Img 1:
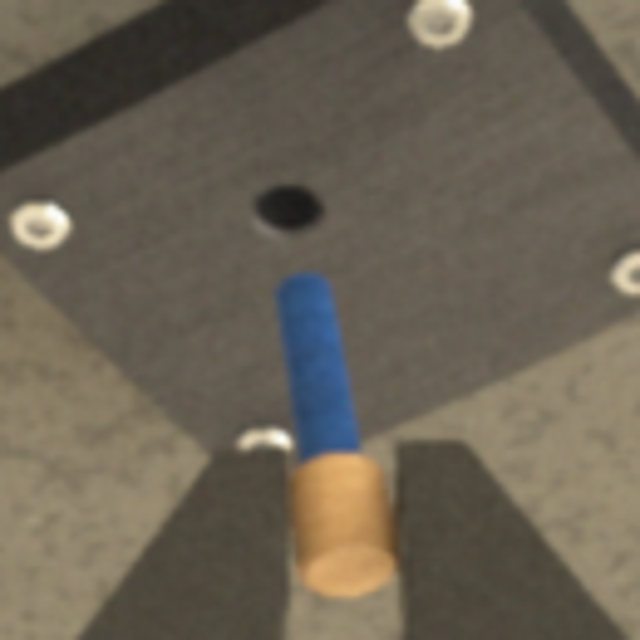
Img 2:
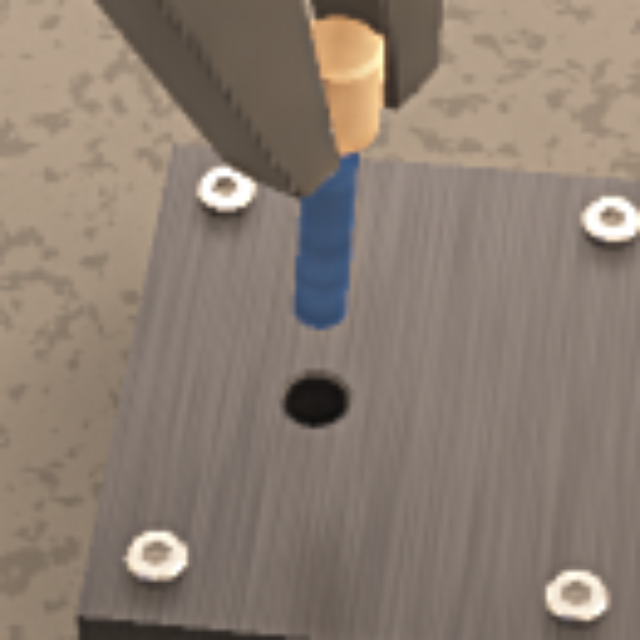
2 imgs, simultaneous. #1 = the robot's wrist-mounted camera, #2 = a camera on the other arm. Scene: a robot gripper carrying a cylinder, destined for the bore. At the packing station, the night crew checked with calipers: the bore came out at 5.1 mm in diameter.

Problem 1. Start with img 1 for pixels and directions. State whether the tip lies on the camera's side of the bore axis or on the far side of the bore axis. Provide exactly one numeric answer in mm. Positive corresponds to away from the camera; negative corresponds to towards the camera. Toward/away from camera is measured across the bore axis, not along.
-0.3
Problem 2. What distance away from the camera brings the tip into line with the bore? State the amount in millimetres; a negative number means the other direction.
0.3
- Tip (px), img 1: [303, 292]
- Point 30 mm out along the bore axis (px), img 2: [305, 151]
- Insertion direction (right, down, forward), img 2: [0.05, 0.60, 0.80]
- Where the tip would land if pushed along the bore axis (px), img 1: [302, 209]
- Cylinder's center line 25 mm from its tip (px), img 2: [337, 72]
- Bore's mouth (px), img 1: [287, 212]
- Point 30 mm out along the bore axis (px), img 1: [284, 487]
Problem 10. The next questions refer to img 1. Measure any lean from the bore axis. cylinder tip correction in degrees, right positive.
6
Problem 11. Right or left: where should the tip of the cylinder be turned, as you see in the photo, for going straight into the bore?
right
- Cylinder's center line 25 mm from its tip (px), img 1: [345, 540]
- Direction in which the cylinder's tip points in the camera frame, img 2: [-0.02, 0.66, 0.75]
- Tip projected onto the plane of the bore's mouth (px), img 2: [322, 387]
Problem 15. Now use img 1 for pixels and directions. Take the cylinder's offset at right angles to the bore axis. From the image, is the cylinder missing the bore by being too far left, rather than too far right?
No
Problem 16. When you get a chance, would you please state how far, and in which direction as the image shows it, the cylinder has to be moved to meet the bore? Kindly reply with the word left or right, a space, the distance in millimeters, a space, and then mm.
left 1.2 mm
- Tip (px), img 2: [319, 309]
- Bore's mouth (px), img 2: [315, 398]
